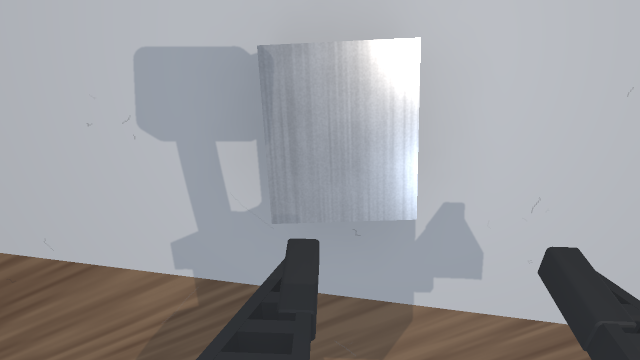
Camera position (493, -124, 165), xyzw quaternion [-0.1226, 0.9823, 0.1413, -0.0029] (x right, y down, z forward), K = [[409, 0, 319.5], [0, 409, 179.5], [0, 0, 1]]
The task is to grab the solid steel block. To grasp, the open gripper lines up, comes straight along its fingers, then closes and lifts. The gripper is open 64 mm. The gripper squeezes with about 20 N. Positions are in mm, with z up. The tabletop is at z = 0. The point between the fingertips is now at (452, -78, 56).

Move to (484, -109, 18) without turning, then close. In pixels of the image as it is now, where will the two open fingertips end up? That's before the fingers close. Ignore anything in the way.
(256, 106) and (436, 110)

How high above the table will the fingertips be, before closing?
18 mm

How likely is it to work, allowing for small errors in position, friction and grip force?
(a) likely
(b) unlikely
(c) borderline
a
